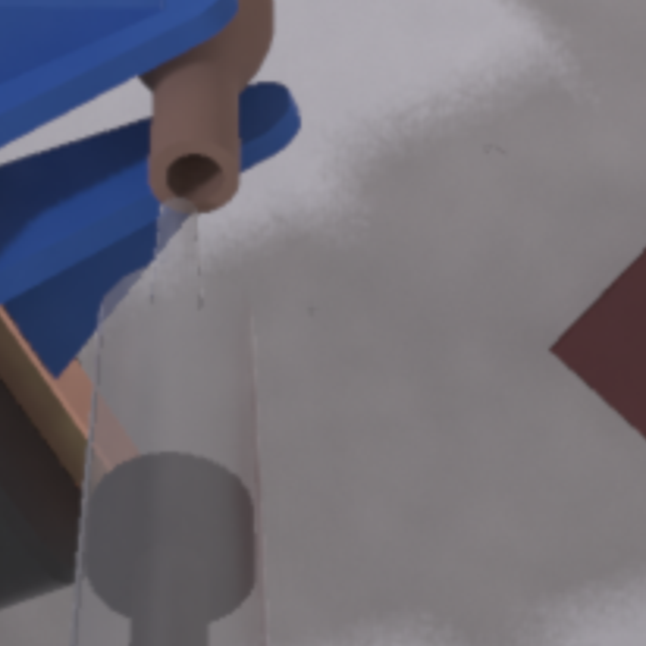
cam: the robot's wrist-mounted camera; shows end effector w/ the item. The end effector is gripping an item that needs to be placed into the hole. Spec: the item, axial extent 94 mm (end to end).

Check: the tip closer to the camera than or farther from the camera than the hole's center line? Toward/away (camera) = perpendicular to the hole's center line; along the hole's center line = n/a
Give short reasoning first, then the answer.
Tip at (178, 212), hole at (194, 177)
Gap along the axis ≈ 1.7 mm
Pushed straight in, it lands at (178, 202)
Its miss has a component of 24.8 px farther from the camera
Scale that way ≈ 7.55 px/mm
Offset = 24.8 / 7.55 = 3.3 mm
Answer: farther

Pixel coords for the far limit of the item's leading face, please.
(178, 227)

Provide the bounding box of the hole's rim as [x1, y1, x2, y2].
[165, 153, 223, 201]

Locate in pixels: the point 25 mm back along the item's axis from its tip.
(174, 383)

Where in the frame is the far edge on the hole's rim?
(194, 201)

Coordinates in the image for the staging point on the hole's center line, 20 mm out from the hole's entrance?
(193, 305)
